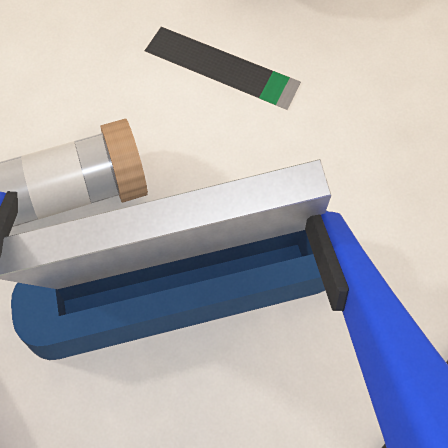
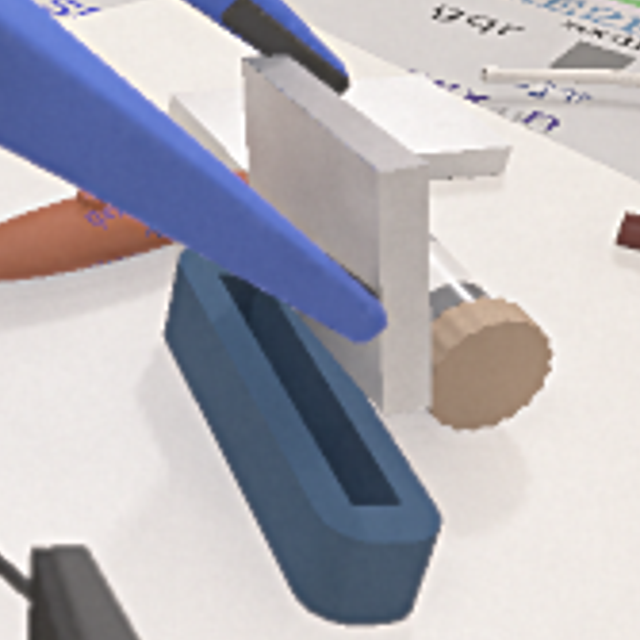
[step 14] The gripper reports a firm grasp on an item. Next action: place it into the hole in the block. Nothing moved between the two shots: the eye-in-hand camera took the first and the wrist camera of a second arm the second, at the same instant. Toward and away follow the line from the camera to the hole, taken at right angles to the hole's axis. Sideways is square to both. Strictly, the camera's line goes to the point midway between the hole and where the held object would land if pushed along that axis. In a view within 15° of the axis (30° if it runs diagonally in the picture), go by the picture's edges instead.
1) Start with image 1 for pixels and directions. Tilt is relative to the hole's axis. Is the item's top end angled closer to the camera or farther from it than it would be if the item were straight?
It's angled closer to the camera.

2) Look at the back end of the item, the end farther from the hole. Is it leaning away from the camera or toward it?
Toward it

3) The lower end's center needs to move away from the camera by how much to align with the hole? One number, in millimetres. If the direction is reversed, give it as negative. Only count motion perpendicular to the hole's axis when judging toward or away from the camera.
-2.8

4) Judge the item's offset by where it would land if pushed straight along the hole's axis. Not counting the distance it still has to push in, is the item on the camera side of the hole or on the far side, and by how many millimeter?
On the far side, 2.8 mm.

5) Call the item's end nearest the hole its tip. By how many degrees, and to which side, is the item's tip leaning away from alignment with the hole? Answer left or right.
8 degrees, right

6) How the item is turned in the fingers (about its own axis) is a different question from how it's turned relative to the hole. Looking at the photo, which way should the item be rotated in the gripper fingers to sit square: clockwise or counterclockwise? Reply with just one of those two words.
clockwise

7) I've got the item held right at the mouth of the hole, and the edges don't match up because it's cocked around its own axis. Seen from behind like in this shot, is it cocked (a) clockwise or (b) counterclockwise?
a
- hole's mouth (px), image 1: (187, 268)
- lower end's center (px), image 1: (184, 243)
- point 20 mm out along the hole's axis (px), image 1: (187, 239)
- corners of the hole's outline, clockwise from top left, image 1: (54, 284), (306, 224), (316, 253), (58, 316)
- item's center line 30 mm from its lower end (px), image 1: (161, 224)
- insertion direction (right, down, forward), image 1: [0.00, 0.56, 0.83]
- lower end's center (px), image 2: (332, 327)
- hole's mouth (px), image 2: (302, 379)
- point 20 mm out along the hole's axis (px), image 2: (329, 274)
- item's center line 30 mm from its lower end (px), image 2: (326, 149)
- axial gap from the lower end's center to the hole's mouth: 9.9 mm
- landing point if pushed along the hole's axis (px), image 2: (318, 378)
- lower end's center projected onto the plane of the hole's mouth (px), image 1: (184, 257)
